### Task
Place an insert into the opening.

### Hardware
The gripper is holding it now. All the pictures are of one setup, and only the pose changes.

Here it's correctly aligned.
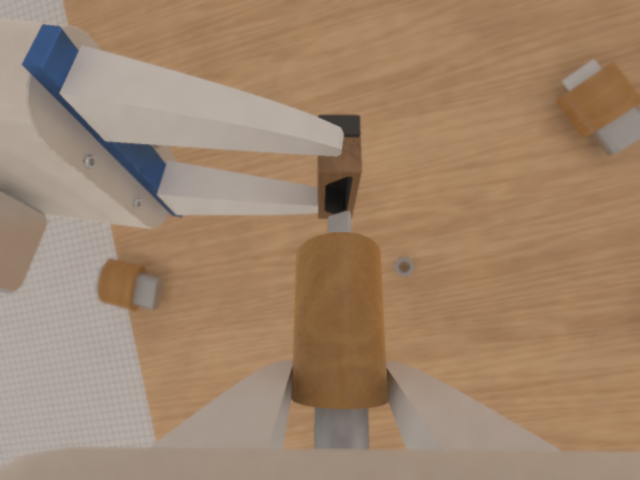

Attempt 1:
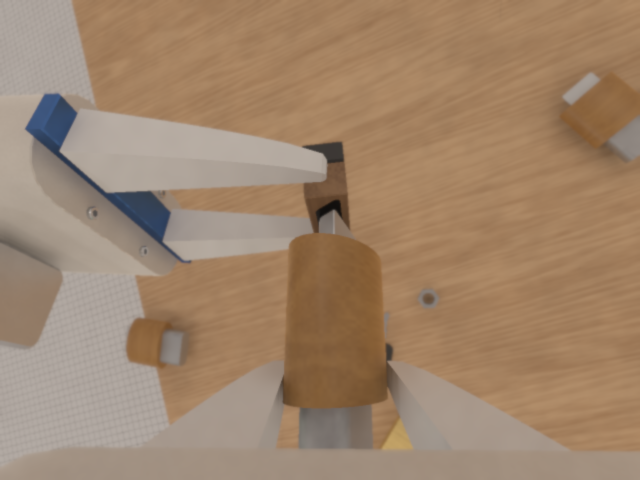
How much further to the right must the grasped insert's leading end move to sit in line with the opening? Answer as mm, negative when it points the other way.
-2.5
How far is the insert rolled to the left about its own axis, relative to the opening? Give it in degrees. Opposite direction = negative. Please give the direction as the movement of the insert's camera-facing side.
12
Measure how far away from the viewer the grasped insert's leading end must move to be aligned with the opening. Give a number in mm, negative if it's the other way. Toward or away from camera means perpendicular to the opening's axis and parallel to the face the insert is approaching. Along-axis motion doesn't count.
3.2
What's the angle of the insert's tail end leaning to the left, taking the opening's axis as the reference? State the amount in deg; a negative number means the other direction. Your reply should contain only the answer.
4
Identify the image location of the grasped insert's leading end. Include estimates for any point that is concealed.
[337, 227]
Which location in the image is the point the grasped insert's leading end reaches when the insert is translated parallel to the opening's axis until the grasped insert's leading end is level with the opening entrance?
[337, 220]

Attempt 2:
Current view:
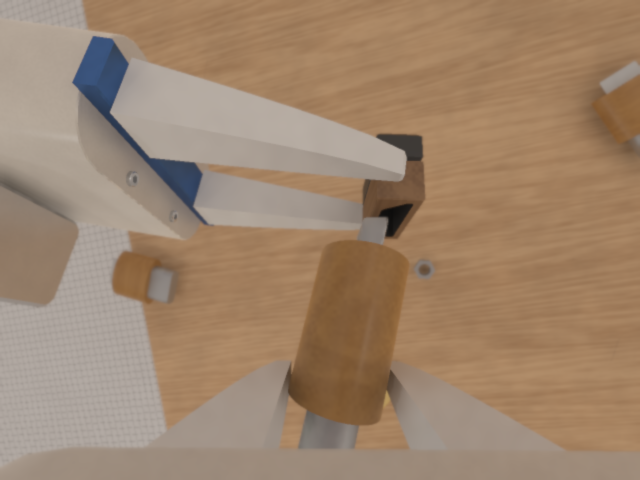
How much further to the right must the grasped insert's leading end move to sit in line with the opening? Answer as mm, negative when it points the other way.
6.6
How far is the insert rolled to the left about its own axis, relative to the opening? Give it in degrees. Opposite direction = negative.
0
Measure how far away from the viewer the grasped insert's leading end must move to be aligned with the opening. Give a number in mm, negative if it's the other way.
1.1
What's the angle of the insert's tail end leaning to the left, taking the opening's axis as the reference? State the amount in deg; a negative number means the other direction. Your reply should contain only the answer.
12
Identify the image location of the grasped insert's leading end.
[370, 228]
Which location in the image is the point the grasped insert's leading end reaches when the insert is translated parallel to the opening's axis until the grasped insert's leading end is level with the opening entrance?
[370, 221]

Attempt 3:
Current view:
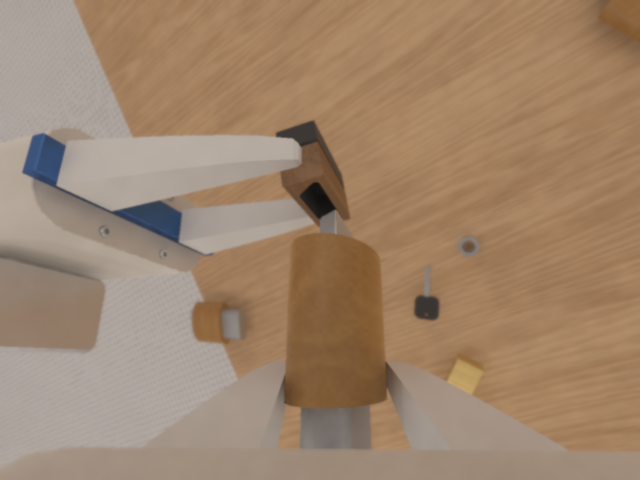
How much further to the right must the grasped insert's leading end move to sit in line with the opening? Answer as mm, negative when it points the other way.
-4.9
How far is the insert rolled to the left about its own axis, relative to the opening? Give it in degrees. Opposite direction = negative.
-1
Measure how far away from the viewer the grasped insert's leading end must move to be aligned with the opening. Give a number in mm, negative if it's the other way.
0.9
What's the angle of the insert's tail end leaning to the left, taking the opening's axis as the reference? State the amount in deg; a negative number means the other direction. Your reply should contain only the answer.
9
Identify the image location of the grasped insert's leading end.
[337, 227]
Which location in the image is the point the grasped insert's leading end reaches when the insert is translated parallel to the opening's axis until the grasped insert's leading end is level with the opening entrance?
[333, 201]
